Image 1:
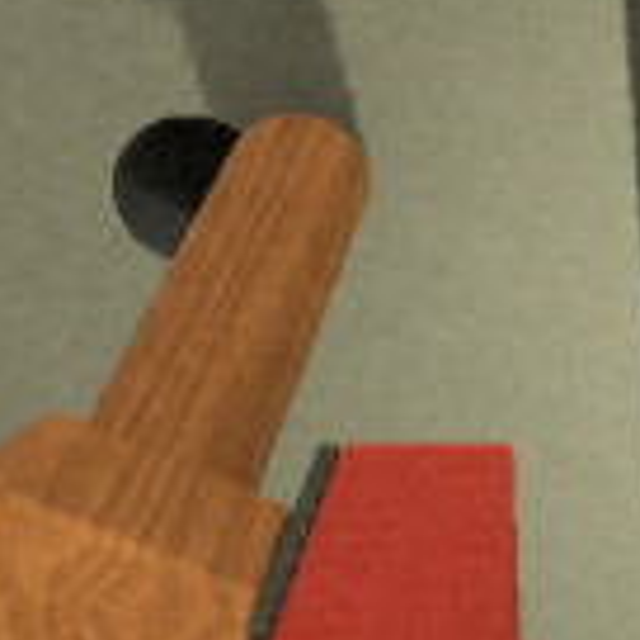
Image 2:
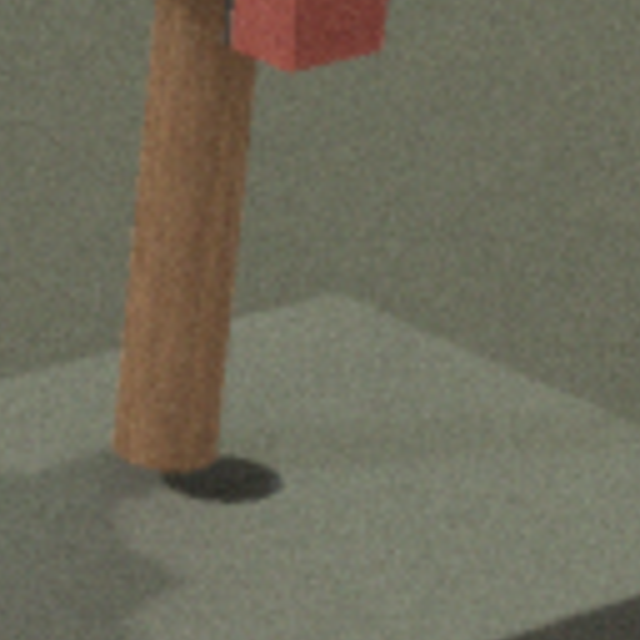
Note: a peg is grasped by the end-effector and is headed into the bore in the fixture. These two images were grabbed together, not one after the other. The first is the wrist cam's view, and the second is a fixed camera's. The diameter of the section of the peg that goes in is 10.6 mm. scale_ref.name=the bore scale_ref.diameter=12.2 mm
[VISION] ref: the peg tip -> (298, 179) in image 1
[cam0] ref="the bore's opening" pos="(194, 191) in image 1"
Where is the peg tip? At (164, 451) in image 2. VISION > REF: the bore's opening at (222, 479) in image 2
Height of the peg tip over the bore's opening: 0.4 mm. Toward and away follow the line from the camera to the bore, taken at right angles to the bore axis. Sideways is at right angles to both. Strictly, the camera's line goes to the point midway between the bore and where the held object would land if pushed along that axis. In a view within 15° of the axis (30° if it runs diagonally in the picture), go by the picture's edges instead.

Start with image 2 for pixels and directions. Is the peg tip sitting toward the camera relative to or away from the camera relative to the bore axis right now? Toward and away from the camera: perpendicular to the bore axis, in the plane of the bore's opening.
away

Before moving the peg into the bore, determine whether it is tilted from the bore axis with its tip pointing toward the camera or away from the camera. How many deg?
toward, 1 degree

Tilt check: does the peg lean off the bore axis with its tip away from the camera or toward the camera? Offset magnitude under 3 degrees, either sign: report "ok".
ok

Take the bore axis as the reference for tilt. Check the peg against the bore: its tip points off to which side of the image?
Left

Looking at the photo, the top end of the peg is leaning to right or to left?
right

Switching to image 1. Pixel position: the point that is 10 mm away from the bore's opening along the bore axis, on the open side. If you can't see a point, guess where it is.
(159, 248)

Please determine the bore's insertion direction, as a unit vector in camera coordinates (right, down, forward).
[0.00, -0.33, 0.94]

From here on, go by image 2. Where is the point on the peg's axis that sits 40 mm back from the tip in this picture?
(202, 71)

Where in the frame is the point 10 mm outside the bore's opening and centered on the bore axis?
(228, 385)

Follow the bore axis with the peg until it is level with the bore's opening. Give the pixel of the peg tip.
(164, 455)

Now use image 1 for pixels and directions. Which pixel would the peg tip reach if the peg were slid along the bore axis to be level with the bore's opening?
(300, 177)

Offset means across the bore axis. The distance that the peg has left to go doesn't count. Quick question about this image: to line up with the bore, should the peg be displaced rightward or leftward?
It should be displaced leftward.

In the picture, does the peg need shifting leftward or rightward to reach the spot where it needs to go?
It needs shifting leftward.
